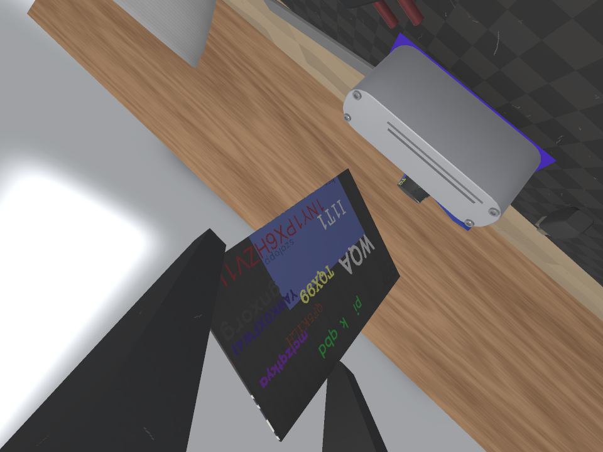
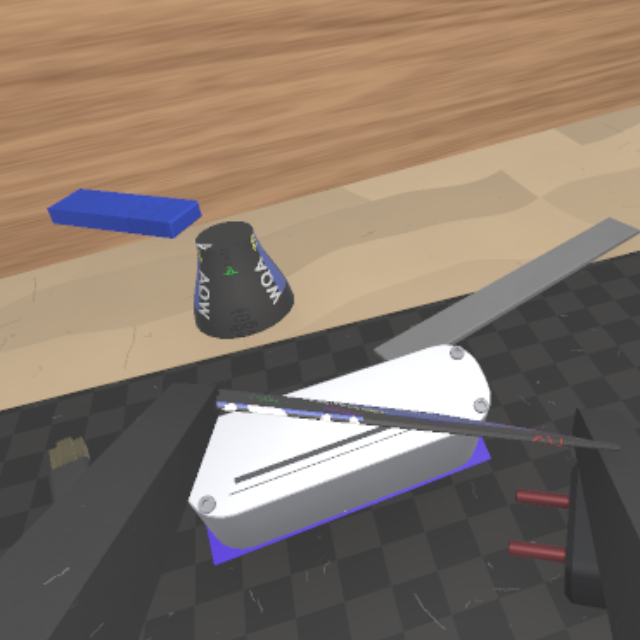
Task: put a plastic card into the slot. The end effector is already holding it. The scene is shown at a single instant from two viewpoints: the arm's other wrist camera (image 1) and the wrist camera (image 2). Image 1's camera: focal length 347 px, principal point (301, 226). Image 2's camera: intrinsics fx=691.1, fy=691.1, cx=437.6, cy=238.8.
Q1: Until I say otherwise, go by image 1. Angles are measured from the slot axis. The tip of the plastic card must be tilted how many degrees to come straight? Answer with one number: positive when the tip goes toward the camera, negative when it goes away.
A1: +28°
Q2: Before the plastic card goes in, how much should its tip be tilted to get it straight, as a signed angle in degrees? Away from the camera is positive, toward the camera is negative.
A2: -28°
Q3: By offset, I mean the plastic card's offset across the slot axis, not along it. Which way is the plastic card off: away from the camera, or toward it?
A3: toward
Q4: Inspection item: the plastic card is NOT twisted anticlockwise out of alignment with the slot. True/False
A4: True
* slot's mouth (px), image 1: (430, 165)
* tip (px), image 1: (374, 224)
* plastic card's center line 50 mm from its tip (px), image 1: (309, 289)
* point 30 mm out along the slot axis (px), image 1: (393, 207)
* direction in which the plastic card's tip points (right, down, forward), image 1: [0.59, -0.45, 0.67]
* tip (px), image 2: (330, 403)
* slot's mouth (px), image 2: (326, 448)
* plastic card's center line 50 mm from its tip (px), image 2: (374, 413)
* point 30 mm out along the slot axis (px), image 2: (320, 409)
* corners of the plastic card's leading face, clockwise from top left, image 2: (222, 389), (430, 412), (430, 416), (221, 393)
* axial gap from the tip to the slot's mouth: 45.1 mm
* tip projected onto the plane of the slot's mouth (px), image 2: (338, 463)
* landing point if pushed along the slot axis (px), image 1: (432, 157)
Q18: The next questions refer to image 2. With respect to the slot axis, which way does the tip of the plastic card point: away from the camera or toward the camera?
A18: away
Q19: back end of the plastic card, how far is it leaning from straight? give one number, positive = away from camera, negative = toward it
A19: -27°
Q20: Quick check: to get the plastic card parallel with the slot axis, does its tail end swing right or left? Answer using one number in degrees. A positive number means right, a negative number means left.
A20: -8
